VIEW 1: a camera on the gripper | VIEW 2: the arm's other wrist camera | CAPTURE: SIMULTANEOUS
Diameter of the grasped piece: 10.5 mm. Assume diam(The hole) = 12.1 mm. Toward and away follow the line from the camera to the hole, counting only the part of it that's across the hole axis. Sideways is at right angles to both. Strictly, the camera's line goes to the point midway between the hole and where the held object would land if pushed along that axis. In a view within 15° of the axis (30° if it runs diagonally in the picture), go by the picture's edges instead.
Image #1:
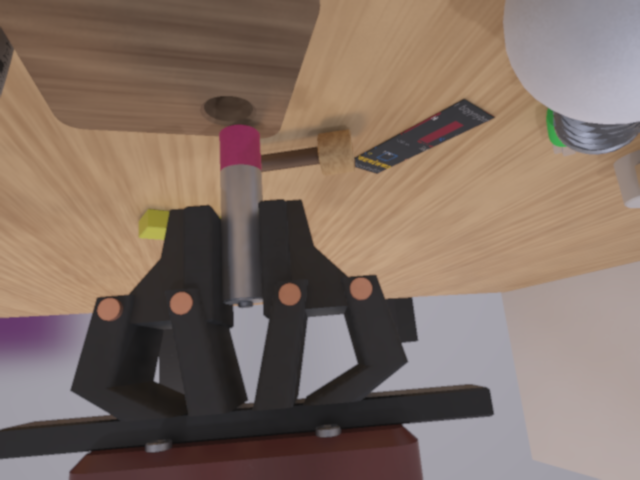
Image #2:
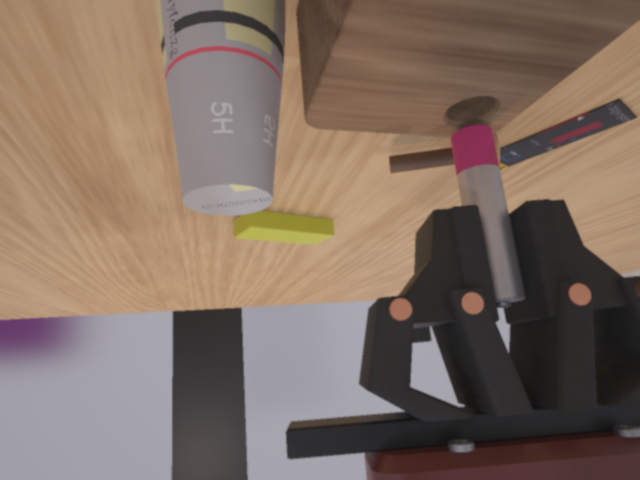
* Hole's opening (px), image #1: [228, 111]
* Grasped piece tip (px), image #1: [239, 133]
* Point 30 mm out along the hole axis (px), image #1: [232, 226]
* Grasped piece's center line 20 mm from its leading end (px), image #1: [242, 206]
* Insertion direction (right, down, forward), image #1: [-0.08, -0.96, 0.25]
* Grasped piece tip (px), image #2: [470, 133]
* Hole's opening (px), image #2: [471, 111]
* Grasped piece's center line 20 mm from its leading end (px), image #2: [484, 206]
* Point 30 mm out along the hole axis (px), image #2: [493, 226]
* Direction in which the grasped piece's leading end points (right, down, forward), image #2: [-0.08, -0.97, 0.25]
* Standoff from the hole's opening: 2.9 mm
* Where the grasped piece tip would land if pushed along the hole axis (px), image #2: [468, 123]
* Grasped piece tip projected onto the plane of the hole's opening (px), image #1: [239, 123]
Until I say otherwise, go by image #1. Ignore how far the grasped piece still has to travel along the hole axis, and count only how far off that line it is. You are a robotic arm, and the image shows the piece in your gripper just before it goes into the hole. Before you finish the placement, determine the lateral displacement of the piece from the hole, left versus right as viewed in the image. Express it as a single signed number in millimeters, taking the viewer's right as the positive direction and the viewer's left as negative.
+2.5 mm
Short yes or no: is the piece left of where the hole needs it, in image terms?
No
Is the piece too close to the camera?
No.
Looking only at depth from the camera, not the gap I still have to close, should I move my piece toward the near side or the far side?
Toward the near side.
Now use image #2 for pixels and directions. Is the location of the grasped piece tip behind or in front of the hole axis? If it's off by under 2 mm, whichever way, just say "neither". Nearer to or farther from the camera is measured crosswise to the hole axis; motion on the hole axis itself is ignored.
Behind
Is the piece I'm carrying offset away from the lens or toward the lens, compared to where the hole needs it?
It's offset away from the lens.
